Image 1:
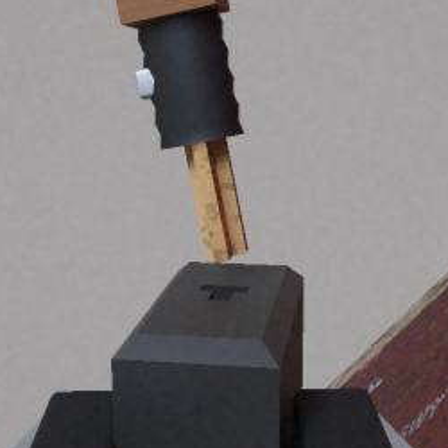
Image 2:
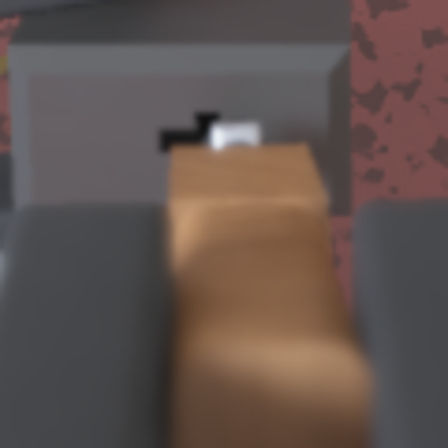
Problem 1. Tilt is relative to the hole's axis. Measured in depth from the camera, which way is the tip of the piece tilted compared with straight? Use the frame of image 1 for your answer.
Toward the camera
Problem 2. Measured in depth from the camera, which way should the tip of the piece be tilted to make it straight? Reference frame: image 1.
Away from the camera
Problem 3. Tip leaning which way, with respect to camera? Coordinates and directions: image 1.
Toward the camera.
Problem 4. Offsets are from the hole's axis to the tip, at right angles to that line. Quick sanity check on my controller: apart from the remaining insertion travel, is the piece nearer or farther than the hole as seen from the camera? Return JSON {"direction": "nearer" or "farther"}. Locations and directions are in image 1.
{"direction": "farther"}
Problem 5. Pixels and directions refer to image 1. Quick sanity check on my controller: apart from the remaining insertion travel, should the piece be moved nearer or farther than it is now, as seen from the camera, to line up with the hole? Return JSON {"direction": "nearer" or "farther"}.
{"direction": "nearer"}
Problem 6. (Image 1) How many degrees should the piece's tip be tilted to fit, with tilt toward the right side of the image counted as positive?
-11°
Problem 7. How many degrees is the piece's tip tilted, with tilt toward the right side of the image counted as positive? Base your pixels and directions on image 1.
11°
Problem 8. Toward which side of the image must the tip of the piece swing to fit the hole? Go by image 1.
Left
